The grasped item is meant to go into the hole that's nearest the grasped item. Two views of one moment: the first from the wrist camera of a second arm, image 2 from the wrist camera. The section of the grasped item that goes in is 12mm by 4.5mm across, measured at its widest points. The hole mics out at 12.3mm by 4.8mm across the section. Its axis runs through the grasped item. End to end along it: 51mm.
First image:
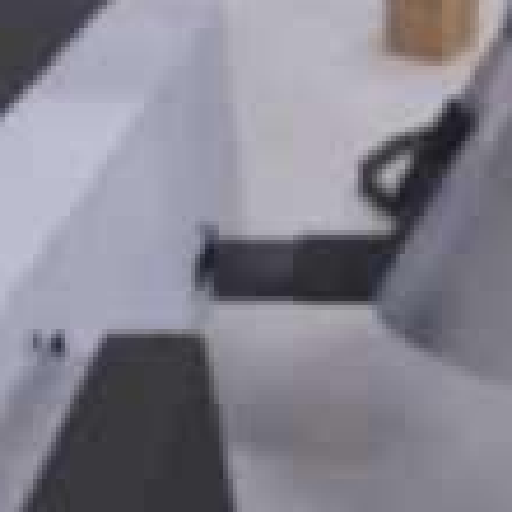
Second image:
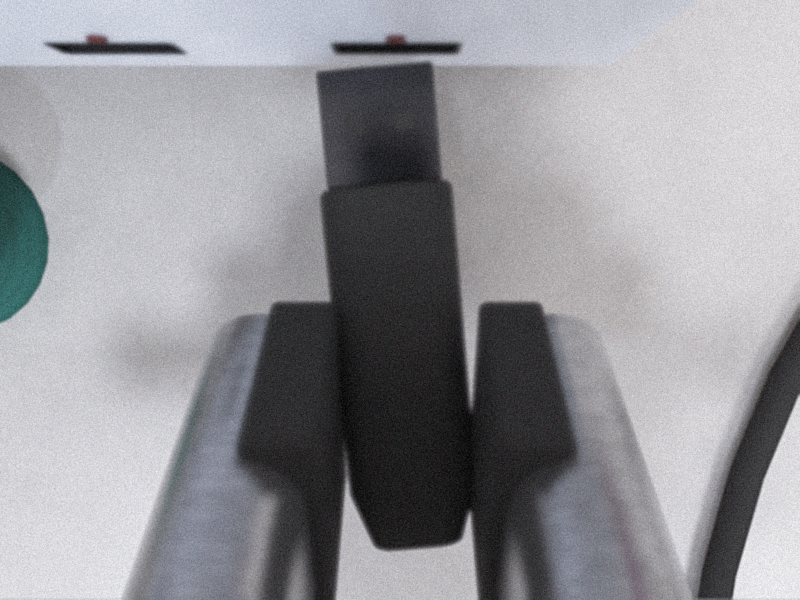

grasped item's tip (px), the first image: [216, 268]
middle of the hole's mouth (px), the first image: [205, 259]
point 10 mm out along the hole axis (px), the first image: [272, 262]
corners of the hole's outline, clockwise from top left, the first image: [214, 224], [217, 252], [197, 294], [193, 266]
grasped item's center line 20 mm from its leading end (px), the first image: [351, 268]
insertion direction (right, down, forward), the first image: [-1.00, -0.05, 0.02]
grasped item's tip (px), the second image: [374, 69]
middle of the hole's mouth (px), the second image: [396, 48]
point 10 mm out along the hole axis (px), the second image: [396, 146]
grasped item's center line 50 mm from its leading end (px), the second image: [416, 527]
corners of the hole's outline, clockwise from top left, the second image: [335, 43], [457, 43], [454, 53], [339, 53]
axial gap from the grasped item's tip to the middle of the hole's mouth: 2.1 mm
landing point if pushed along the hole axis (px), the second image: [374, 49]
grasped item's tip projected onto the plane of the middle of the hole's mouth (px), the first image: [202, 268]
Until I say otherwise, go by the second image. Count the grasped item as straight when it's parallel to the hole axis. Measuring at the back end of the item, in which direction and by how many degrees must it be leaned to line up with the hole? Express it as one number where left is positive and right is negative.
+5°
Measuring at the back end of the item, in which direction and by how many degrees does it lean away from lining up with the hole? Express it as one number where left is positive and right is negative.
-5°
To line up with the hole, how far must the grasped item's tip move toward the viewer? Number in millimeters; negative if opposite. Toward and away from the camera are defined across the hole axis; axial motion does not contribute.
+0.3
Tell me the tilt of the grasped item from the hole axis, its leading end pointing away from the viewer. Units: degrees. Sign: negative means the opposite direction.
0
